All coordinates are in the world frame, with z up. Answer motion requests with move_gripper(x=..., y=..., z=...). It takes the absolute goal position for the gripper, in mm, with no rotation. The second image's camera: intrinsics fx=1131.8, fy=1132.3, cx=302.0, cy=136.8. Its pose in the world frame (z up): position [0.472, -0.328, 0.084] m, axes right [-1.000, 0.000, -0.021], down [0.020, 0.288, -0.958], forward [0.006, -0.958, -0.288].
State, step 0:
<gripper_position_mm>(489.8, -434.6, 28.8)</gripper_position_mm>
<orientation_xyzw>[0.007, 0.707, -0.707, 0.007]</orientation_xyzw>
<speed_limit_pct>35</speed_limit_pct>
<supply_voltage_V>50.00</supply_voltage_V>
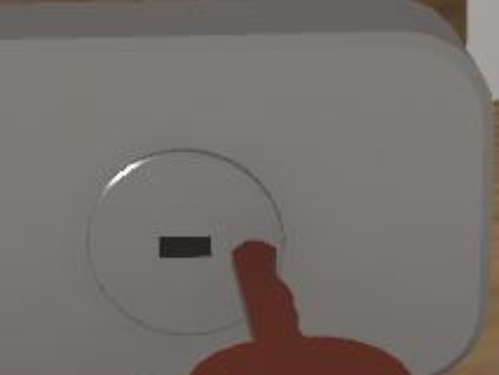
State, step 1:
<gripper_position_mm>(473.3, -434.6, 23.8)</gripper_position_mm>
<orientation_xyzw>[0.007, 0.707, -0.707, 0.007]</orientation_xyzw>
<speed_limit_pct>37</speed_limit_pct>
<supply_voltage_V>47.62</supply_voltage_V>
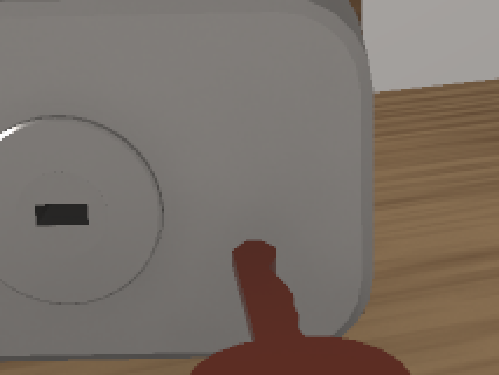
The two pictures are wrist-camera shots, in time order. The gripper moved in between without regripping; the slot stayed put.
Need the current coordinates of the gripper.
(473.3, -434.6, 23.8)
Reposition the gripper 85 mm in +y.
move_gripper(x=473.3, y=-349.6, z=23.8)
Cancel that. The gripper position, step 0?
(489.8, -434.6, 28.8)
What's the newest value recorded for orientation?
[0.007, 0.707, -0.707, 0.007]
